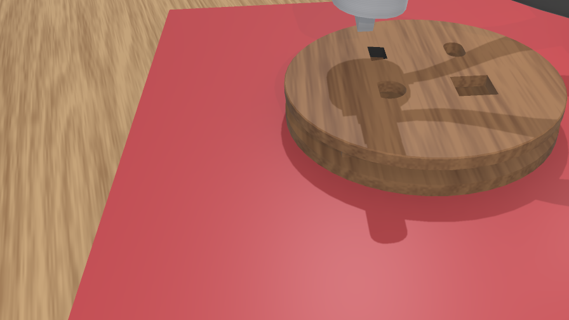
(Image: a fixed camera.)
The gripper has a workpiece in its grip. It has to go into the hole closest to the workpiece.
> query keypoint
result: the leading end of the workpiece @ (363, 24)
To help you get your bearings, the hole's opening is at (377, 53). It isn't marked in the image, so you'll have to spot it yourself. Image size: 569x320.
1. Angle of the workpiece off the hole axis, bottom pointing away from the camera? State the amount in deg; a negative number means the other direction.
3

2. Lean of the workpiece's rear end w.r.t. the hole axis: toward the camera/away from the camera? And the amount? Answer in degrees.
Toward, 3°

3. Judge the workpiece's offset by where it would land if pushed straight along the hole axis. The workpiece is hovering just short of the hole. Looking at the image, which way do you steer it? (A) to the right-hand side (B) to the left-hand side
A

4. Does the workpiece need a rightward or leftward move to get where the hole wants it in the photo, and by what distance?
Rightward, 5.8 mm

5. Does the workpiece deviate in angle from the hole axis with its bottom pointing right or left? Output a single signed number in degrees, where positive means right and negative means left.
-7

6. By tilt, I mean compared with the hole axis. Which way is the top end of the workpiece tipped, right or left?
It's tipped right.

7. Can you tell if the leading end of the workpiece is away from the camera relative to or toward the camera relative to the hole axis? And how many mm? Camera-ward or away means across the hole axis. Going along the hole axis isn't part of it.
Toward, 0.9 mm

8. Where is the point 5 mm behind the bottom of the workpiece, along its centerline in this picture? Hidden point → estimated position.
(365, 12)

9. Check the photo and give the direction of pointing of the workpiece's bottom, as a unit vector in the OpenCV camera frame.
[-0.08, 0.75, 0.66]

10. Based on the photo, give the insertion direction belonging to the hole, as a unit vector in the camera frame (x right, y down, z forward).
[0.04, 0.80, 0.60]

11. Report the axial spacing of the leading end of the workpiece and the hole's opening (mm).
12.2 mm

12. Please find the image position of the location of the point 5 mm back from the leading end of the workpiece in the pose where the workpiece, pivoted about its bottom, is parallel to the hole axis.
(364, 12)
